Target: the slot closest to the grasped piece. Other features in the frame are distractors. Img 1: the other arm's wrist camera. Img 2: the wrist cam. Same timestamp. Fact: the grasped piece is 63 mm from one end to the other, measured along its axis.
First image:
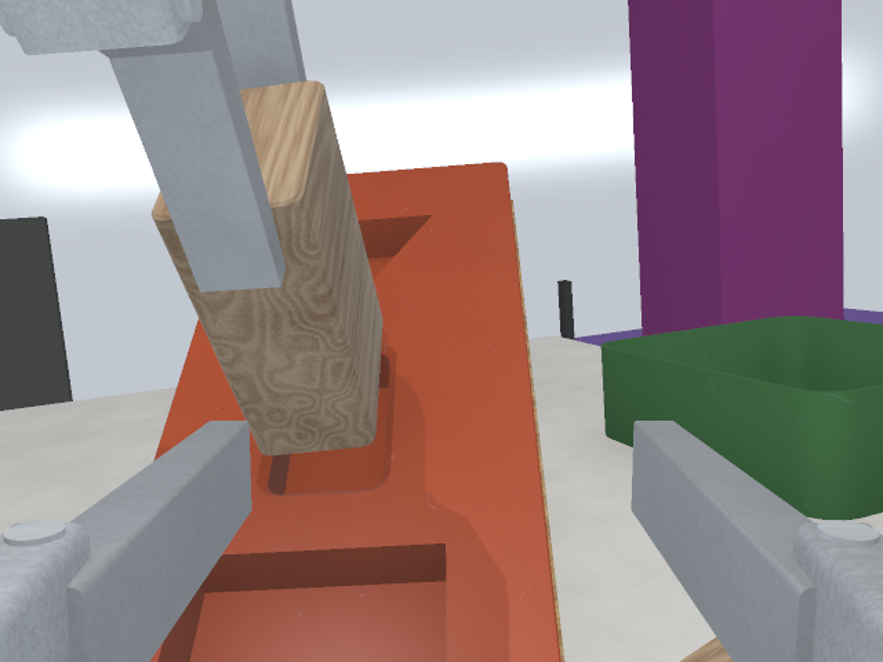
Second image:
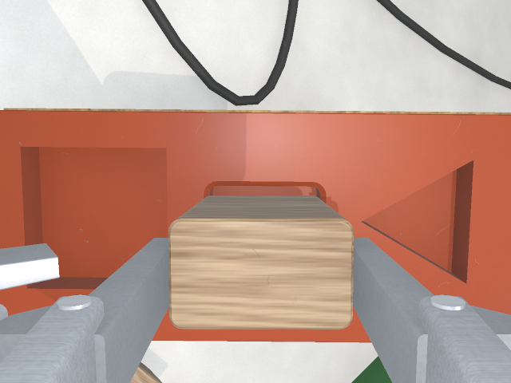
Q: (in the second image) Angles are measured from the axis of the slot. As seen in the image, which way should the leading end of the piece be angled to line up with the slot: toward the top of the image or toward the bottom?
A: top

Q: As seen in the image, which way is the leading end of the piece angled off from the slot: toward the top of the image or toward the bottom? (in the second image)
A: bottom

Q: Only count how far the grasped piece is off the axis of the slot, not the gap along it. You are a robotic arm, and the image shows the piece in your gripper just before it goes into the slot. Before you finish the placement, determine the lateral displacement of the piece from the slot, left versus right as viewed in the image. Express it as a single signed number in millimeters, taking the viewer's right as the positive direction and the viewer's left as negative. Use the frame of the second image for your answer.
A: -1.1 mm

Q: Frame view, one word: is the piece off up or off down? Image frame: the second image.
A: down
